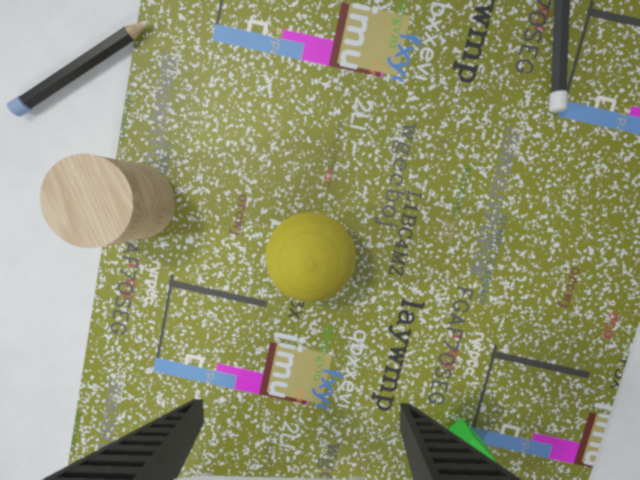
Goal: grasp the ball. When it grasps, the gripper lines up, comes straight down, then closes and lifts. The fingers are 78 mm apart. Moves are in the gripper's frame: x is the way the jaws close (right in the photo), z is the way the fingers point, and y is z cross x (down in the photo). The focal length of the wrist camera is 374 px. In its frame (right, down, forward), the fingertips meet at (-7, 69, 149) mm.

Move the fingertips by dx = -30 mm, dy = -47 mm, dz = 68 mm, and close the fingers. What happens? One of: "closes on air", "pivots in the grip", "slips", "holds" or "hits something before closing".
hits something before closing

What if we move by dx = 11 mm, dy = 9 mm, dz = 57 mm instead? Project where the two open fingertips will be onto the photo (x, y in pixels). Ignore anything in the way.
(257, 369) and (399, 372)

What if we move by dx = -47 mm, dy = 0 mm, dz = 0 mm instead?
(88, 408) and (281, 412)
